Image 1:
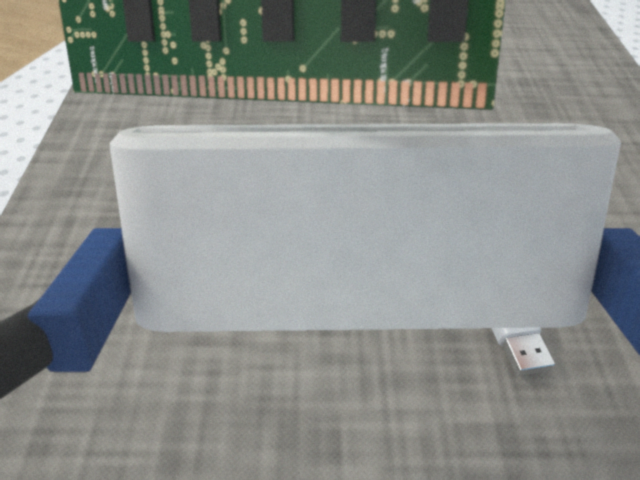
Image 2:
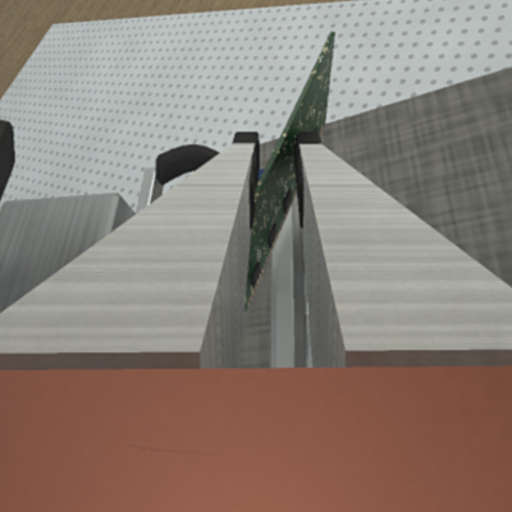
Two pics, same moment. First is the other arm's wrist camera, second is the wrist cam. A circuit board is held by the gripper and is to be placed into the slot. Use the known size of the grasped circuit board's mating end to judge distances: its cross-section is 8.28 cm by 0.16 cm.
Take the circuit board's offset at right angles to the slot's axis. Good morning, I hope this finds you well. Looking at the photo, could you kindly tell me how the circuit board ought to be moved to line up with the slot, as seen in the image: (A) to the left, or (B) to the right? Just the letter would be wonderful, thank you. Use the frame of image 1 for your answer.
B
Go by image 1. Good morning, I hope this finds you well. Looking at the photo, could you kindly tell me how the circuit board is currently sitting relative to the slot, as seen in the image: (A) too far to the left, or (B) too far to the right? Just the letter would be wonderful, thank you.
A
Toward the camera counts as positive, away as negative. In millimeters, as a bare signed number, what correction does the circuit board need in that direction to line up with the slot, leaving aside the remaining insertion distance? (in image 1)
-3
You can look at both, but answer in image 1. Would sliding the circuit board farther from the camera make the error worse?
No
